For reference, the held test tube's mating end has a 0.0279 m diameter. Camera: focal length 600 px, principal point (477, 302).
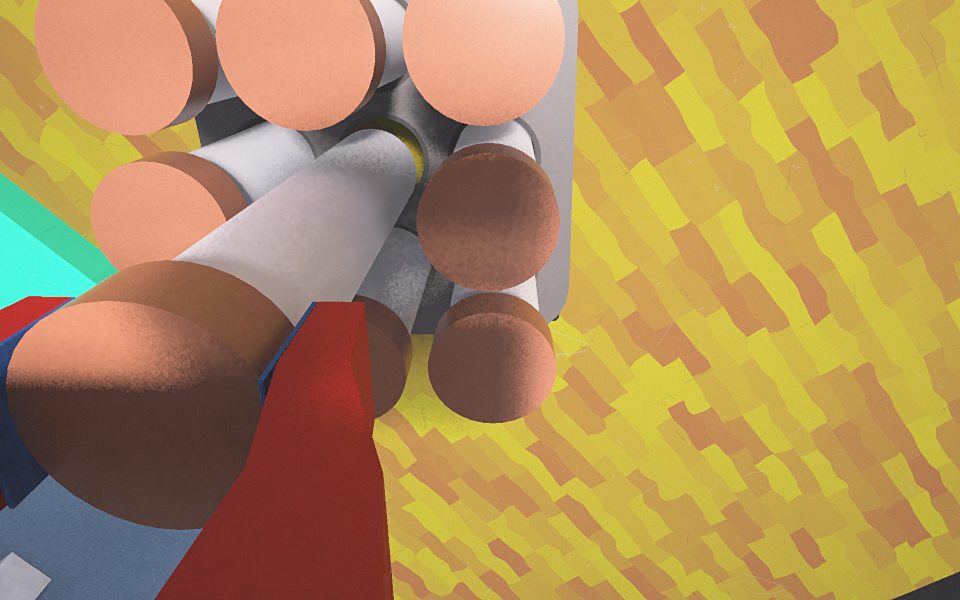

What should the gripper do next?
It's lined up and straight, so guide it straight in.

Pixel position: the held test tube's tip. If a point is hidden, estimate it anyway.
(375, 171)

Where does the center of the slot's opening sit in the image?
(382, 161)

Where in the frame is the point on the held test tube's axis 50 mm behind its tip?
(336, 214)

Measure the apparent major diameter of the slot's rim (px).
85 px

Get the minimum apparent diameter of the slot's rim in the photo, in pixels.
78 px

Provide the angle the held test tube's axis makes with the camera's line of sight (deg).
17 degrees

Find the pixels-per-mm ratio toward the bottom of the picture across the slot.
2.9

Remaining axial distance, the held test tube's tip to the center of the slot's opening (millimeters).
14.3 mm

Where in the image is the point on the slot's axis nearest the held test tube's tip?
(374, 170)

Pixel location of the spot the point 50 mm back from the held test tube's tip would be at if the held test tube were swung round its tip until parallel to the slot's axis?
(336, 214)

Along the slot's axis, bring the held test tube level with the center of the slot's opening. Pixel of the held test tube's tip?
(383, 162)

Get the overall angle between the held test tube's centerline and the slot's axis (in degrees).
0 degrees
